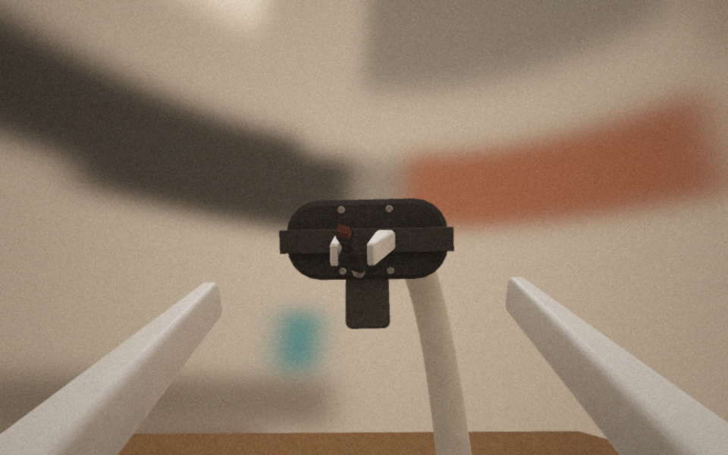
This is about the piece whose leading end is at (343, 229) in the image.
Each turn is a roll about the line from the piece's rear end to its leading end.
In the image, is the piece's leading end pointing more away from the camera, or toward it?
toward
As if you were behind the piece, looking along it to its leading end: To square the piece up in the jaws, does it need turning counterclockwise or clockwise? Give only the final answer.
clockwise
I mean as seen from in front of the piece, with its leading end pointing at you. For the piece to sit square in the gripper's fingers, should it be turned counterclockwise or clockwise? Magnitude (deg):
counterclockwise, 18°
